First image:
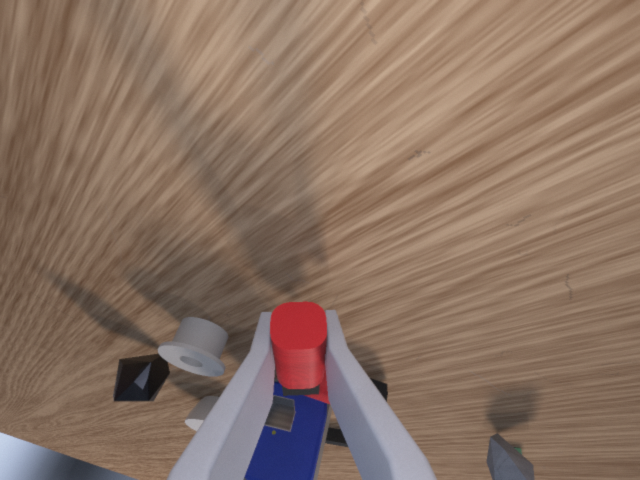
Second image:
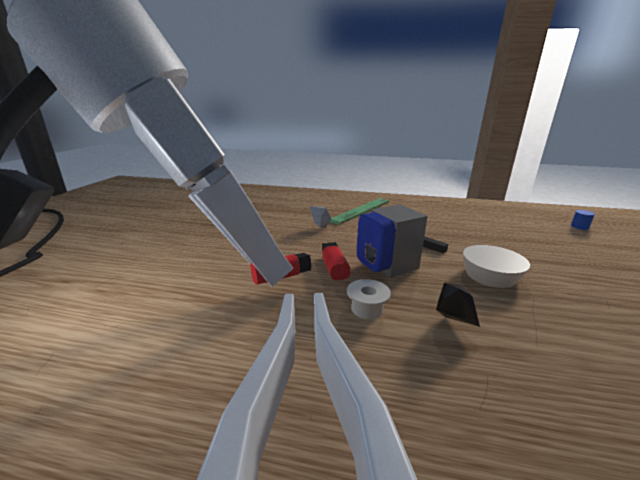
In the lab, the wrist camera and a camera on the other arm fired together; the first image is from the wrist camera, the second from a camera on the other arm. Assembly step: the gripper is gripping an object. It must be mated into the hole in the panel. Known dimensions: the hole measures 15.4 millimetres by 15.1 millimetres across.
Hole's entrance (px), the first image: [279, 412]
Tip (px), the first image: [300, 378]
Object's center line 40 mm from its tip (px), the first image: [299, 336]
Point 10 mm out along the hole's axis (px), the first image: [278, 406]
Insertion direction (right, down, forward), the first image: [0.01, 0.62, 0.79]
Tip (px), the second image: [307, 261]
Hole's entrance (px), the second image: [370, 254]
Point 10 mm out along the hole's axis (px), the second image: [361, 256]
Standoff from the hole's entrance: 57.3 mm
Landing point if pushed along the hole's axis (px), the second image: [361, 248]
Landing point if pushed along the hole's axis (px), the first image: [305, 418]

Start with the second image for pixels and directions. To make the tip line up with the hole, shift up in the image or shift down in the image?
Down

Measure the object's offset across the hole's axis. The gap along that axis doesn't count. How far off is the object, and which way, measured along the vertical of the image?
7.2 mm toward the top

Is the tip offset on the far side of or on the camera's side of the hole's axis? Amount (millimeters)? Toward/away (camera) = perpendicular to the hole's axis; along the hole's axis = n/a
Far side, 12.2 mm

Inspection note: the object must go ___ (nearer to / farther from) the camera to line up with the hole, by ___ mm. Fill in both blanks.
Nearer to, 12.2 mm

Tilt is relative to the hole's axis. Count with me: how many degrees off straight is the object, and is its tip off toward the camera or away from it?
2 degrees, toward the camera.

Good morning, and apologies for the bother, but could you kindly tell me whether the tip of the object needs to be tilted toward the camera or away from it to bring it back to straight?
Away

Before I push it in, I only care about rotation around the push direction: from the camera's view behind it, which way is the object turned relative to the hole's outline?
Counterclockwise
